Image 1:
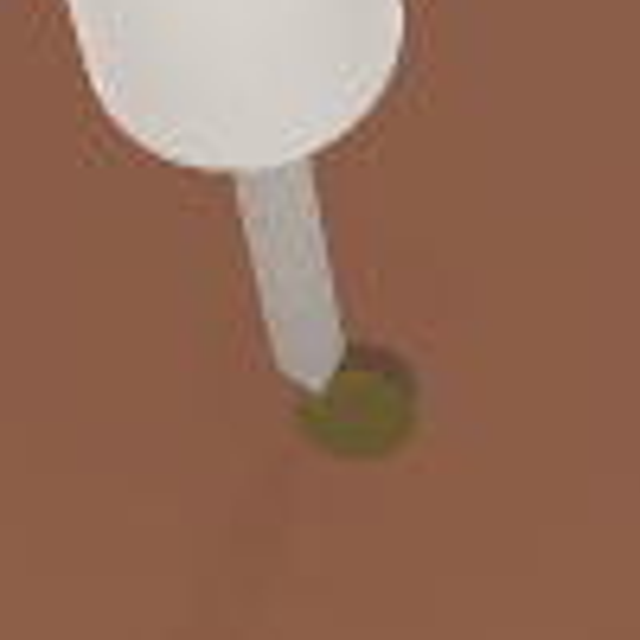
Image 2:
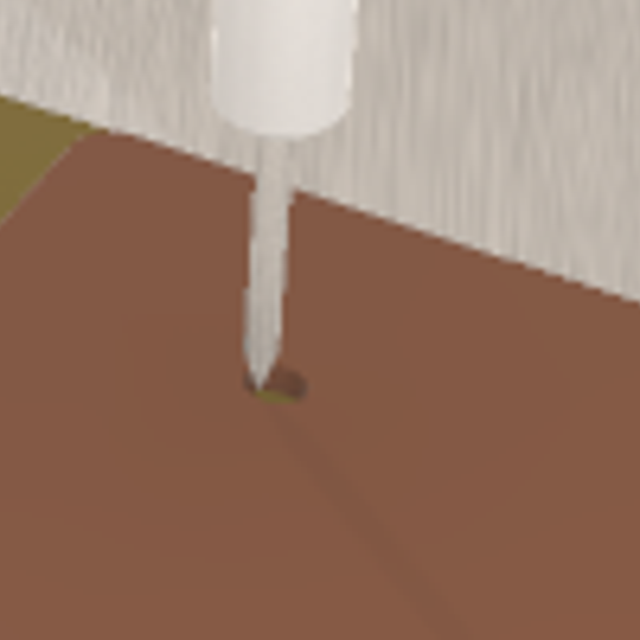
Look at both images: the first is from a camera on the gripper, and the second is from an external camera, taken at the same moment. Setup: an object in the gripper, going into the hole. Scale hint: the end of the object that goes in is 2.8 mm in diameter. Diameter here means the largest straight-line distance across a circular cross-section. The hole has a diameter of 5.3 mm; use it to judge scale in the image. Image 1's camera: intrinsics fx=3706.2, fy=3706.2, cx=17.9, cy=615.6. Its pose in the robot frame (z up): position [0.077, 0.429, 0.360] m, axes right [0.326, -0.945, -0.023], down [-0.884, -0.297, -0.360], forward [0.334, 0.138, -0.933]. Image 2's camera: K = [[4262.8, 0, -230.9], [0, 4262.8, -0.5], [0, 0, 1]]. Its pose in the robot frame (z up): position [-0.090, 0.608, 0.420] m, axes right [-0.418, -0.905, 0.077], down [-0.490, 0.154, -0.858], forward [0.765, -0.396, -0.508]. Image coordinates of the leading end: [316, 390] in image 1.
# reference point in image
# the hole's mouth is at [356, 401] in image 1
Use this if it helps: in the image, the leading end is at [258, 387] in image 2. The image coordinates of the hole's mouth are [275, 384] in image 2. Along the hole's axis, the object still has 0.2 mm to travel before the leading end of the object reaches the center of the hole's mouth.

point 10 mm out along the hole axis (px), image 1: [373, 292]
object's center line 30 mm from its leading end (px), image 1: [241, 22]
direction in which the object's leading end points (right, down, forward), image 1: [0.16, 0.35, 0.92]
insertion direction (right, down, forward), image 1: [0.02, 0.36, 0.93]
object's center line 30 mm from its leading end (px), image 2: [279, 90]
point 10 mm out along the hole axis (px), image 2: [293, 281]
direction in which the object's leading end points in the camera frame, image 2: [0.02, 0.81, 0.59]
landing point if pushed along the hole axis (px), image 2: [258, 388]
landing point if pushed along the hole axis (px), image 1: [316, 391]
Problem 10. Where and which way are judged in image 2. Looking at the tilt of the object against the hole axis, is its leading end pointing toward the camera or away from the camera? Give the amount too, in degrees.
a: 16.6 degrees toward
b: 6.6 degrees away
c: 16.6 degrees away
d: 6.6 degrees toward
b
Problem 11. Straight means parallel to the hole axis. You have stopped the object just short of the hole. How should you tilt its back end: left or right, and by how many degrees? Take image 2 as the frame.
Right, 4.1°
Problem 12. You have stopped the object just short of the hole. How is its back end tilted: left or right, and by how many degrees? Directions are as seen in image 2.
Left, 4.1°
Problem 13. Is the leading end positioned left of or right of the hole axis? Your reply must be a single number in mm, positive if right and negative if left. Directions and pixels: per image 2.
-1
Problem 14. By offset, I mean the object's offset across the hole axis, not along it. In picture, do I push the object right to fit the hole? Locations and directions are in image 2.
Yes
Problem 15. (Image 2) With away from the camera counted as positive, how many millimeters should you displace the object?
1 mm
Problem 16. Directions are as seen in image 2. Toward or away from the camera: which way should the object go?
Away from the camera
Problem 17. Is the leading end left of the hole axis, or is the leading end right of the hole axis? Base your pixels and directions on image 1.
left
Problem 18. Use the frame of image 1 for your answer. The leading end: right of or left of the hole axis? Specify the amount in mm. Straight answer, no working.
left, 2 mm
